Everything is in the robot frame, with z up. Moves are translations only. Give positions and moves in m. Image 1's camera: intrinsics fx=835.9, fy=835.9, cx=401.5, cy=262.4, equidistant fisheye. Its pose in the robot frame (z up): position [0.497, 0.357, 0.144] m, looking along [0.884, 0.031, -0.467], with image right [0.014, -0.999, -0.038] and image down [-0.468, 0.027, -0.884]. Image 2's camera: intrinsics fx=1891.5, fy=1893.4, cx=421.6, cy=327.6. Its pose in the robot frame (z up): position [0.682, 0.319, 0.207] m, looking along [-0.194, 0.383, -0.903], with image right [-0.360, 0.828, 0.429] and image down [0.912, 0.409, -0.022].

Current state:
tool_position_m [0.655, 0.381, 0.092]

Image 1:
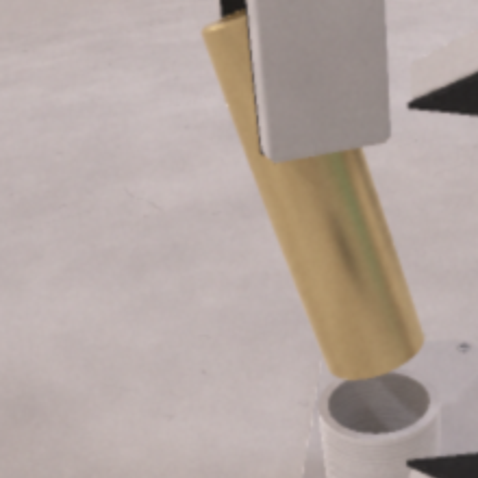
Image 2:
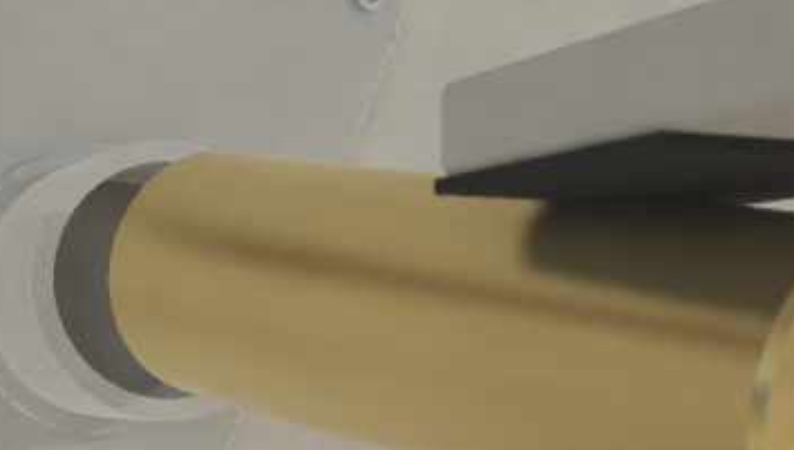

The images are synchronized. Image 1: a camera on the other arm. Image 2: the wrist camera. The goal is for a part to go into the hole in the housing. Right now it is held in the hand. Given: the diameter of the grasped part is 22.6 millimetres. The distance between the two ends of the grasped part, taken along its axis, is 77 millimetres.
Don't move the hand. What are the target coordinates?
[0.655, 0.381, 0.092]
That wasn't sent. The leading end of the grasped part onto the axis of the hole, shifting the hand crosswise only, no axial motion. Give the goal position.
[0.655, 0.381, 0.092]
